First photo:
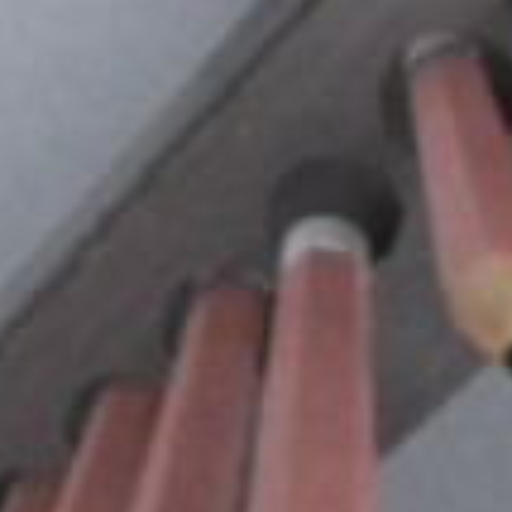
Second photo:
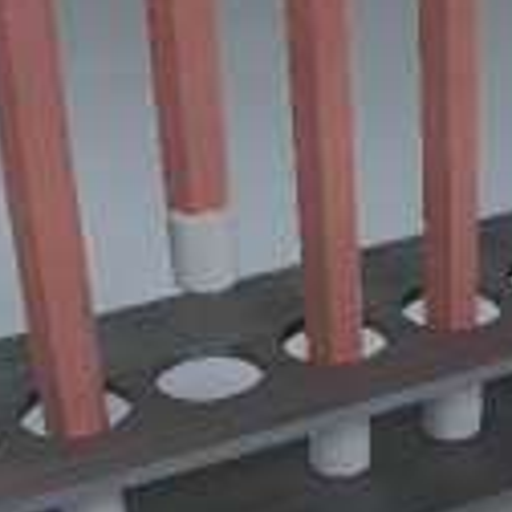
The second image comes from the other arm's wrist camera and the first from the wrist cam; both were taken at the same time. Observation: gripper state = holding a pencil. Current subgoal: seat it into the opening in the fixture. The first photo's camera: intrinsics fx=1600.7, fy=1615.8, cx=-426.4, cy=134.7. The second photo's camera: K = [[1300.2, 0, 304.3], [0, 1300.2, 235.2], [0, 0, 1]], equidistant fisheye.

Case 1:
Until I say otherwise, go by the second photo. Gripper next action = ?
It's lined up and straight, so push it straight in.
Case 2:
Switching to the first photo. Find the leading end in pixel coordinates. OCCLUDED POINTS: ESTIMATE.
(325, 252)
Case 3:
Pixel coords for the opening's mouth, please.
(333, 216)
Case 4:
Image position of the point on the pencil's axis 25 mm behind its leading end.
(322, 325)
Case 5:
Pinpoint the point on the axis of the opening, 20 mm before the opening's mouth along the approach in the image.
(331, 266)
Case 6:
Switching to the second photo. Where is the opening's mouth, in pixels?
(208, 370)
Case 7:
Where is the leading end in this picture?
(206, 284)
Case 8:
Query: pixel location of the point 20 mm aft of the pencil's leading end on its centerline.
(191, 131)
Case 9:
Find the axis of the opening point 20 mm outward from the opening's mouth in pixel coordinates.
(193, 227)
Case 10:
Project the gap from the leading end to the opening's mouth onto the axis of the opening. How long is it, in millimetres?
12.1 mm
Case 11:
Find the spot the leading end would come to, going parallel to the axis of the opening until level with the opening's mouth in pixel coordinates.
(215, 368)
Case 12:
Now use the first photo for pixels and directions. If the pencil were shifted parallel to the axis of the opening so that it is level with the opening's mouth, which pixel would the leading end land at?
(327, 223)
